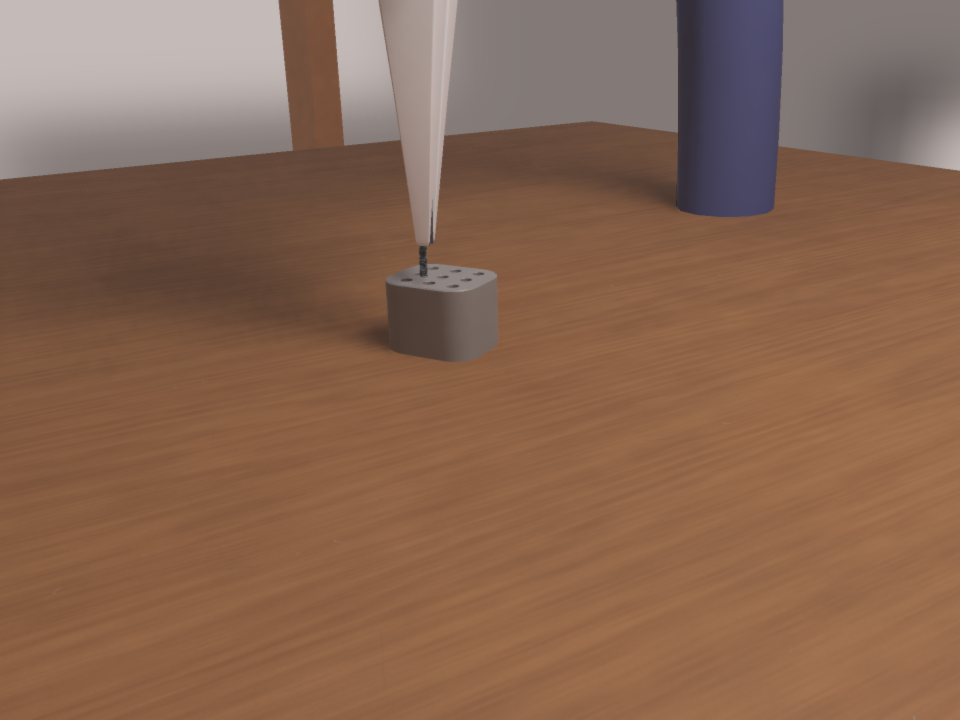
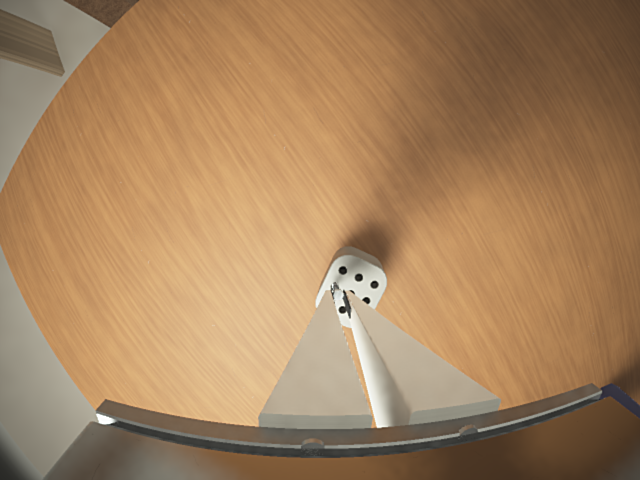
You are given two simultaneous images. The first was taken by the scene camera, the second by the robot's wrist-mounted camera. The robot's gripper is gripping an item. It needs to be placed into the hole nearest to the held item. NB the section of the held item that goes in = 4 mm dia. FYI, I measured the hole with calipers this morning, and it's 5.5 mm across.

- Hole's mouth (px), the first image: [429, 282]
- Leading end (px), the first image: [423, 276]
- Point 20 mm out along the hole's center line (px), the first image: [427, 239]
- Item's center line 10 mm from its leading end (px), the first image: [423, 254]
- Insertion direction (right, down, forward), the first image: [0.03, 0.94, 0.35]
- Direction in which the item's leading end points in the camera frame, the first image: [0.01, 0.97, 0.23]
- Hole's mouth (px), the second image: [334, 287]
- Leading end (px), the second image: [335, 284]
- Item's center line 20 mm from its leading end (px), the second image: [338, 294]
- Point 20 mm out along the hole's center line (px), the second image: [333, 297]
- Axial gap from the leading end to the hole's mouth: 3 mm
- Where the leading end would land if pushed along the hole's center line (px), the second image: [335, 283]
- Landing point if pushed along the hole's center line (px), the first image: [423, 282]
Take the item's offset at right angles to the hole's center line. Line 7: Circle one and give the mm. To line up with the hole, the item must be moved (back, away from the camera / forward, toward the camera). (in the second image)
Back, away from the camera, 2 mm
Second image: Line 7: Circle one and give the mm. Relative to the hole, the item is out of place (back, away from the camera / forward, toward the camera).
Forward, toward the camera, 2 mm
